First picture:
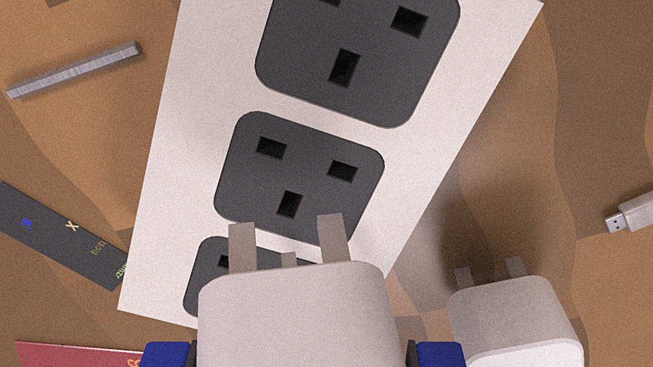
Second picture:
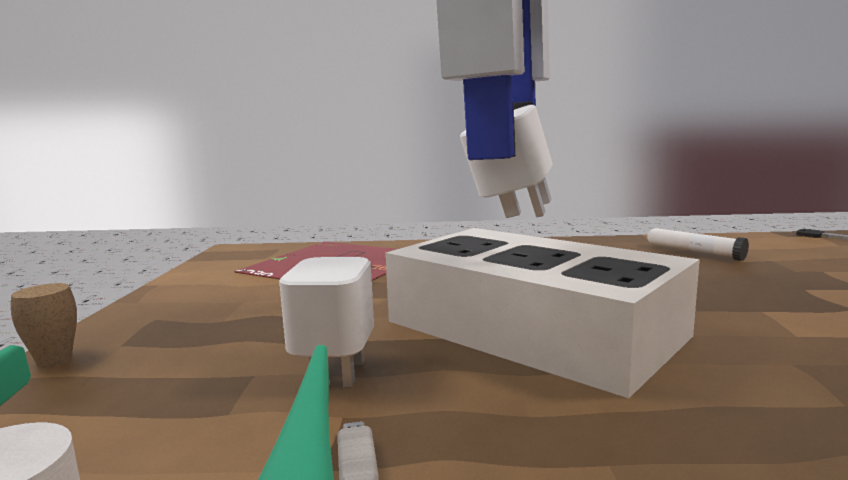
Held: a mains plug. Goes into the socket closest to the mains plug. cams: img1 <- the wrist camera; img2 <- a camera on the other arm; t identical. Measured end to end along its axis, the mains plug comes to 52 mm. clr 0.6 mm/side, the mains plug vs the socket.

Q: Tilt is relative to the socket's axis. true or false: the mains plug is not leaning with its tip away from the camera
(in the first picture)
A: true
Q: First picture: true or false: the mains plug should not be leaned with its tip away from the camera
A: false
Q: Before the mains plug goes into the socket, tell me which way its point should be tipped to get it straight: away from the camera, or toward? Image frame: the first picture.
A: Away
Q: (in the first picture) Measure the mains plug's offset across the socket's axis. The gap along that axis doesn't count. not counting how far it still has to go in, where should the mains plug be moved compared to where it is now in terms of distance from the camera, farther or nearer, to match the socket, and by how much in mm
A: nearer, 3.2 mm
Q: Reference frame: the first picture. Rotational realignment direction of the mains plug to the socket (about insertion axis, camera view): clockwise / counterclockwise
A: clockwise
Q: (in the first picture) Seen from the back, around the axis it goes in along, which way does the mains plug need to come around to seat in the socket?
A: Clockwise
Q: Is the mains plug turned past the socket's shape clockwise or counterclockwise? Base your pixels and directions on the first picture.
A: counterclockwise
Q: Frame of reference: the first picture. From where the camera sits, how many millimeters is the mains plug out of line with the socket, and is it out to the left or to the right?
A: 0.8 mm, to the left
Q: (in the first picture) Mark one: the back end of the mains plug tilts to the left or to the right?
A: right
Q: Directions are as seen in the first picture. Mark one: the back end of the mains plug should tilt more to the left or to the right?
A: left
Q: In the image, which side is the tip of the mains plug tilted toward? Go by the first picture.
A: Left
